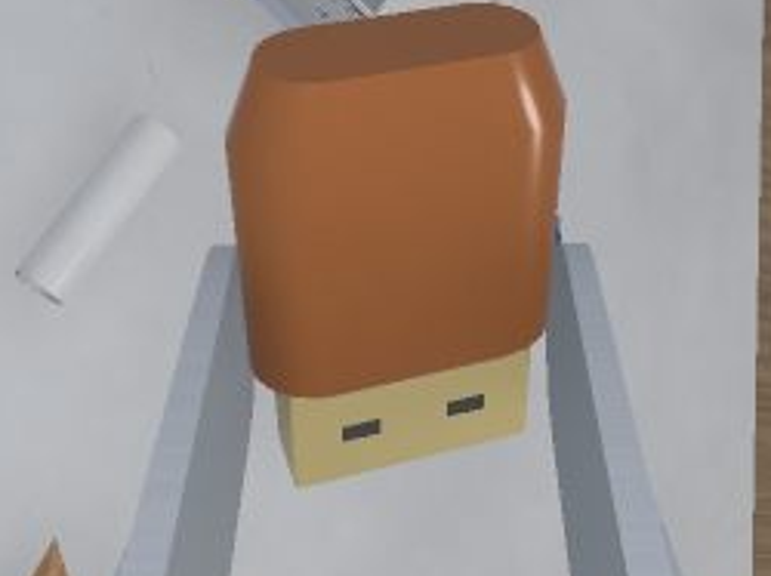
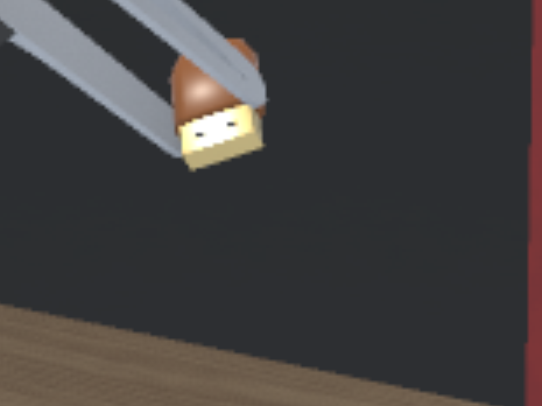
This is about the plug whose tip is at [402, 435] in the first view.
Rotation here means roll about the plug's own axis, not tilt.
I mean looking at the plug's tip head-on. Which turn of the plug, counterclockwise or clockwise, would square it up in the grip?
Counterclockwise
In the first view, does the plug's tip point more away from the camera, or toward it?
Away
